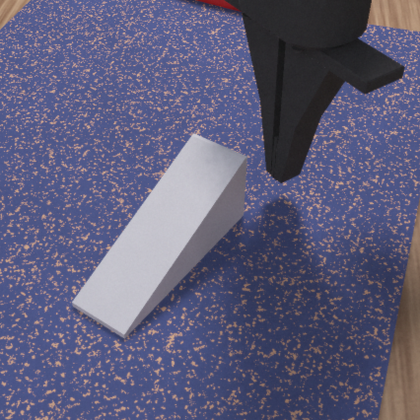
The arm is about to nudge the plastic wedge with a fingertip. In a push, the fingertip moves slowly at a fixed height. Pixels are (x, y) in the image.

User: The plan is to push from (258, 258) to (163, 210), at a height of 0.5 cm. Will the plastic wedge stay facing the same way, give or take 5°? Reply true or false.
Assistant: false
